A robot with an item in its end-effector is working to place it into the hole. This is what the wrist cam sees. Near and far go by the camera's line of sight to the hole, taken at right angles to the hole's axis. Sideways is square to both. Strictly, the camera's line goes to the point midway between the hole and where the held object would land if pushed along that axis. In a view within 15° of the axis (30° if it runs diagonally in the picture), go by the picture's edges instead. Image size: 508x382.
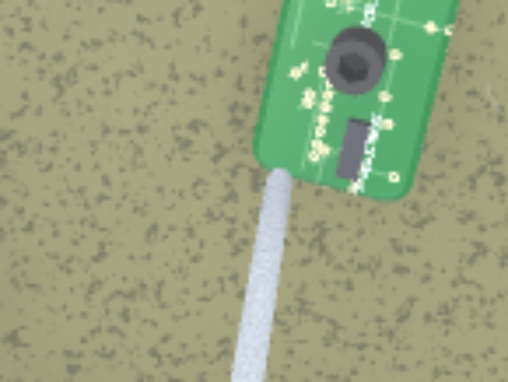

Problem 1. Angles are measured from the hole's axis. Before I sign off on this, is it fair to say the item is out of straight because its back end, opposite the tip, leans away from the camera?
No
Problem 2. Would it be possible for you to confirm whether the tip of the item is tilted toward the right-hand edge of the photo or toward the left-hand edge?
It is tilted toward the left-hand edge.
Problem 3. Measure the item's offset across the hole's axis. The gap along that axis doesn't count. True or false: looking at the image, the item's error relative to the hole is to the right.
False
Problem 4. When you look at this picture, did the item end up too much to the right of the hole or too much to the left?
left
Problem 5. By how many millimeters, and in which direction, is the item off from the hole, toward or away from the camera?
16.9 mm away from the camera
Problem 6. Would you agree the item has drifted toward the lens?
No
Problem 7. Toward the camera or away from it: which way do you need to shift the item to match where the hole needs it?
Toward
